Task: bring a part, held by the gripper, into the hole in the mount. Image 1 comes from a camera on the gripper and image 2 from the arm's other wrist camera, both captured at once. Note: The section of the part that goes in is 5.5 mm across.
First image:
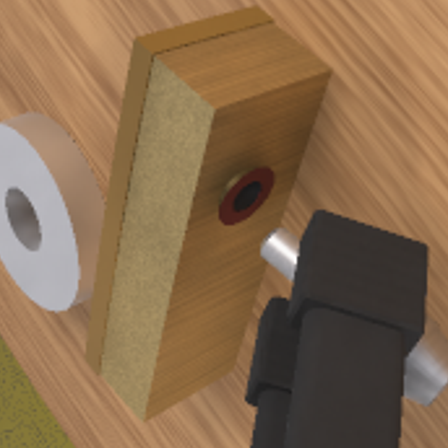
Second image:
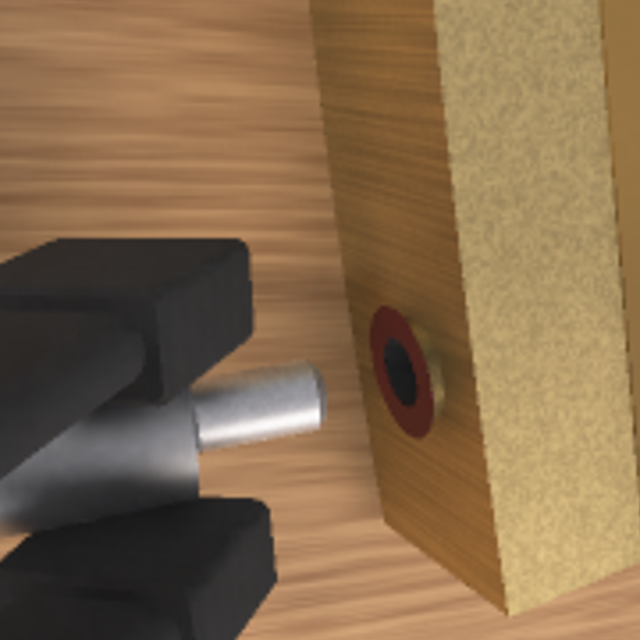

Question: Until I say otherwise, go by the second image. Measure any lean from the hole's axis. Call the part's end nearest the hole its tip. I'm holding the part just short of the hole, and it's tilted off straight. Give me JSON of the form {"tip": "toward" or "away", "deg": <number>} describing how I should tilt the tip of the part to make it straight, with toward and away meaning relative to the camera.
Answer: {"tip": "away", "deg": 6}
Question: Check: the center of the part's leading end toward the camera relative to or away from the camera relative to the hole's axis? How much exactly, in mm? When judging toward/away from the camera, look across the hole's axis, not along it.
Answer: toward, 2.4 mm
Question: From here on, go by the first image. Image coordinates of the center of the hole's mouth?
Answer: (247, 196)
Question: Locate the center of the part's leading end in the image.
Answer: (269, 238)
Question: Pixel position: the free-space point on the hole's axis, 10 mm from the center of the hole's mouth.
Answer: (291, 237)
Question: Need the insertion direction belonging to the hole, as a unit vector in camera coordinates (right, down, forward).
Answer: [-0.70, -0.64, 0.32]
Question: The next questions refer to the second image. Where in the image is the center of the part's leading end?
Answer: (320, 393)
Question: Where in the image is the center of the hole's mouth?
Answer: (400, 372)
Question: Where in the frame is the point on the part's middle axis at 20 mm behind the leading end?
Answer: (65, 440)
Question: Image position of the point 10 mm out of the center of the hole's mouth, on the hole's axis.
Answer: (288, 407)
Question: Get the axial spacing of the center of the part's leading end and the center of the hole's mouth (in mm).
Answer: 7.9 mm
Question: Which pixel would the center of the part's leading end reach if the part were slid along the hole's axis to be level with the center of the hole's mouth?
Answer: (410, 365)
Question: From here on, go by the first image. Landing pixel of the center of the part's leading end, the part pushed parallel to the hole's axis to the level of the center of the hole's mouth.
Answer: (235, 206)
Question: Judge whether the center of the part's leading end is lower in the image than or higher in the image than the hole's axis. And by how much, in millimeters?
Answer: lower, 2.4 mm
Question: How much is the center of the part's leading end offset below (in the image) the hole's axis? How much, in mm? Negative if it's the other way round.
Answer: 2.4
